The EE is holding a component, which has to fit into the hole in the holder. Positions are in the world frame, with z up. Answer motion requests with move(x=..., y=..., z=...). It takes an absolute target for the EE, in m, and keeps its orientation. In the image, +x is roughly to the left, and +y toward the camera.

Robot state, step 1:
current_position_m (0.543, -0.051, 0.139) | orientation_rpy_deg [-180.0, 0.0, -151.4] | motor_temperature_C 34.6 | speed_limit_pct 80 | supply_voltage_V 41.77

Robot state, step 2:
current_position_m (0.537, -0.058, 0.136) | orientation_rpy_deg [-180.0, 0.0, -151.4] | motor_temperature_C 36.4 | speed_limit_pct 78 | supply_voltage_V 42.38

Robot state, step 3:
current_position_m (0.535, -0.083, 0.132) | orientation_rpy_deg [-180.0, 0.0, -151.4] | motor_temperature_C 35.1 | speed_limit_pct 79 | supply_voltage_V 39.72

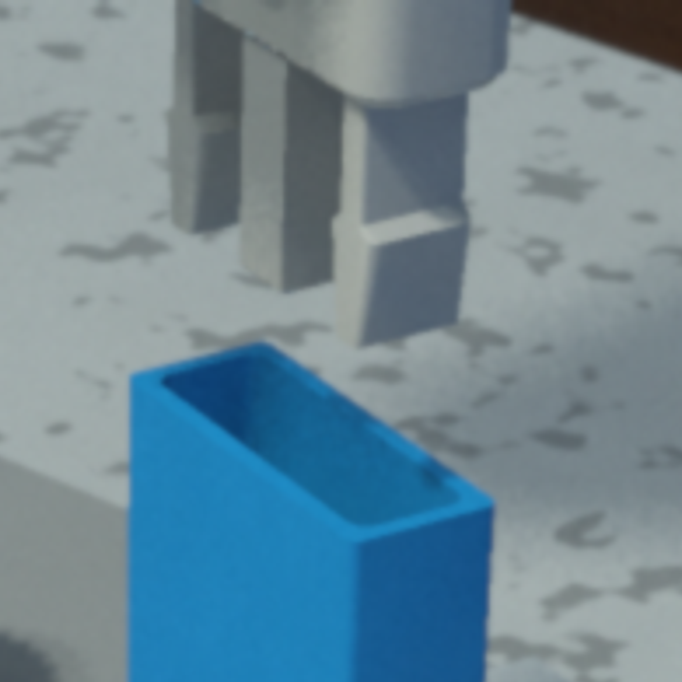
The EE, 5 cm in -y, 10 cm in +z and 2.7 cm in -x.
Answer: move(x=0.508, y=-0.133, z=0.232)
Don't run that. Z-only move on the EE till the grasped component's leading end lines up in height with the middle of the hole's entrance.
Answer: move(x=0.535, y=-0.083, z=0.120)
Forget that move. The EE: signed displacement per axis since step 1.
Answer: (-0.008, -0.032, -0.007)
